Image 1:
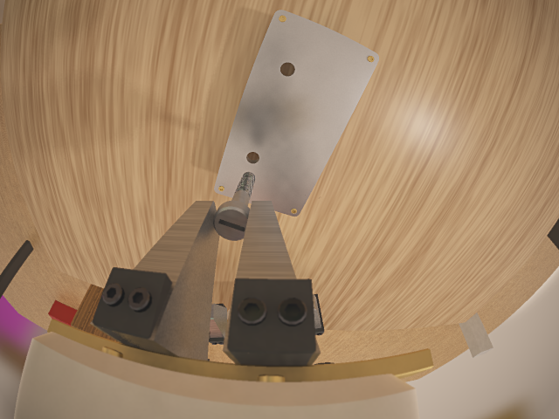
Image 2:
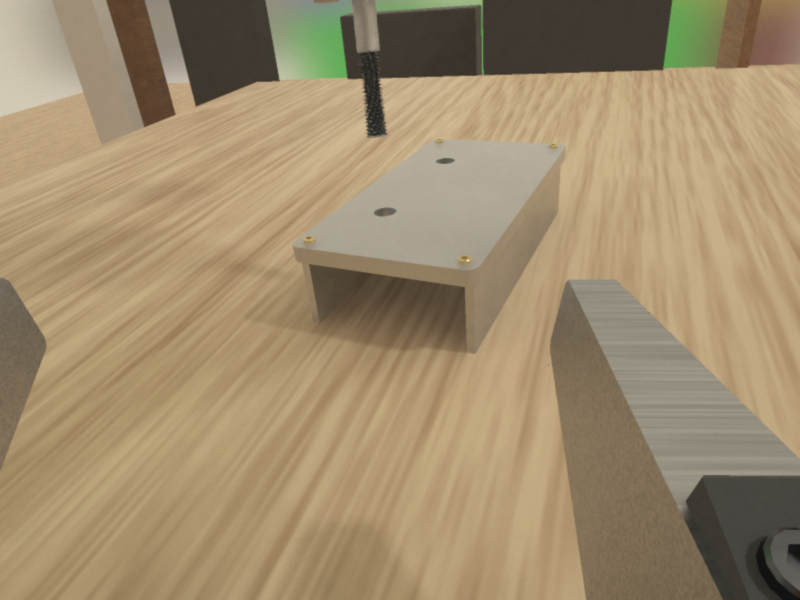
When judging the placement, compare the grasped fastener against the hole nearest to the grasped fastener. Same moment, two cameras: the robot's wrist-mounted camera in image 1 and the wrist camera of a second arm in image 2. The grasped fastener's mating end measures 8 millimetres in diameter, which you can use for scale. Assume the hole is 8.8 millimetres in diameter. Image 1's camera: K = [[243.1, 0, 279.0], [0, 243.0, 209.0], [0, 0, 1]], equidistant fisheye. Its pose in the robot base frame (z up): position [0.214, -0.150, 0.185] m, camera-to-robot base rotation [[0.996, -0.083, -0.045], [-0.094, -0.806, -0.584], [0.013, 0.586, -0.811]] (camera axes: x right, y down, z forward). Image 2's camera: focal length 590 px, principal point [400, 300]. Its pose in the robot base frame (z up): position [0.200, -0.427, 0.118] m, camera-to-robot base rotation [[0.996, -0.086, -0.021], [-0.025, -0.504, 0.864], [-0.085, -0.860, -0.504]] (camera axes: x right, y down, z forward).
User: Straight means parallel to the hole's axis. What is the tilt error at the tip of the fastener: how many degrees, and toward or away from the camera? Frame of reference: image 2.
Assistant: 9° toward the camera
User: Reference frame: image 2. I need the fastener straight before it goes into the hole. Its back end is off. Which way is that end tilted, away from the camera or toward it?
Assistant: Away from the camera.
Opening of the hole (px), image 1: [252, 157]
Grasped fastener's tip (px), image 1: [248, 177]
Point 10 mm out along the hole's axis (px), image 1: [251, 164]
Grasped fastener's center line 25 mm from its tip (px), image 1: [242, 195]
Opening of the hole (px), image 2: [384, 211]
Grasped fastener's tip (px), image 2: [377, 136]
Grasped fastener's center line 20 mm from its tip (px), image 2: [371, 77]
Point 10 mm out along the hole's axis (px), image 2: [382, 186]
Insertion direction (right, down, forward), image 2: [0.08, 0.86, 0.50]
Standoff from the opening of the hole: 29 mm
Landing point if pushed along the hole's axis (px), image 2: [385, 211]
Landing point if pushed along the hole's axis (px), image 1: [252, 157]
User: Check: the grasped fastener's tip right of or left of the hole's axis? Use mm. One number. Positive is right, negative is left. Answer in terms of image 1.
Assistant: 0
